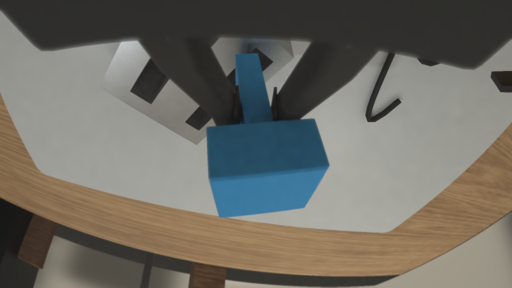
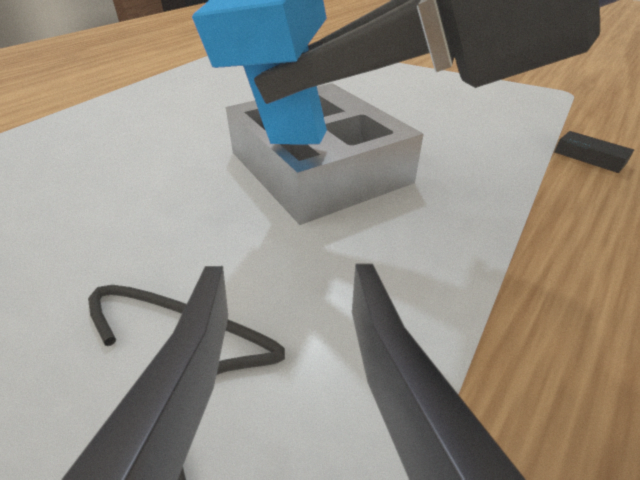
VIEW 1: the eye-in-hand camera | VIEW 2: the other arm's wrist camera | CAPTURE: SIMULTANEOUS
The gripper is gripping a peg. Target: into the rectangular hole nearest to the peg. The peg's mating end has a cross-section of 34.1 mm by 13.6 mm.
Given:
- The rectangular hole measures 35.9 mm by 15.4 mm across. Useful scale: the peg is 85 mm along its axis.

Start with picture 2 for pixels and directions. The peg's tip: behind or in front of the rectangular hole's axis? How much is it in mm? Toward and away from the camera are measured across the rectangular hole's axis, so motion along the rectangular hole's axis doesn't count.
In front, 0.6 mm
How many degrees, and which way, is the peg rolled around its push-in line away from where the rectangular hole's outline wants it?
40° counterclockwise.
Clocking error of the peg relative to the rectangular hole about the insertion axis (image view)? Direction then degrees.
CCW 40 deg
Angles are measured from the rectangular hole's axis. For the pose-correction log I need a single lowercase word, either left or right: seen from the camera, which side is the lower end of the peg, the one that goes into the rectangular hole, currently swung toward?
right
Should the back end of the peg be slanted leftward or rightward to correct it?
It should be slanted rightward.
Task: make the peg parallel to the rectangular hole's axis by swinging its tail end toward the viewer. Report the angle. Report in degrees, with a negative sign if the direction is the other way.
-5
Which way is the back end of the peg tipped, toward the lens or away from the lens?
Toward the lens
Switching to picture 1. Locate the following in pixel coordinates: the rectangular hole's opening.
(246, 72)
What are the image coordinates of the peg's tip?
(245, 73)
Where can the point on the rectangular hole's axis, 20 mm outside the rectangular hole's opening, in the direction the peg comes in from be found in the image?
(244, 89)
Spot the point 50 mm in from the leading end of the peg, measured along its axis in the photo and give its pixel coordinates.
(256, 136)
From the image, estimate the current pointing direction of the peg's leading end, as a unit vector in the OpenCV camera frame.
[-0.13, -0.82, 0.55]
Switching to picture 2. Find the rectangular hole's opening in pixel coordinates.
(296, 146)
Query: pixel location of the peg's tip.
(298, 138)
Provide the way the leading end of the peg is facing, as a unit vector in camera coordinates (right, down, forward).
[0.22, 0.66, 0.72]
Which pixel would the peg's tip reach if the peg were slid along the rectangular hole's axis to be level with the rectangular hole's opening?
(299, 146)
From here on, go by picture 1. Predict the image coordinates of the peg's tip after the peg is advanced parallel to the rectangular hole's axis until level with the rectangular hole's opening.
(246, 69)
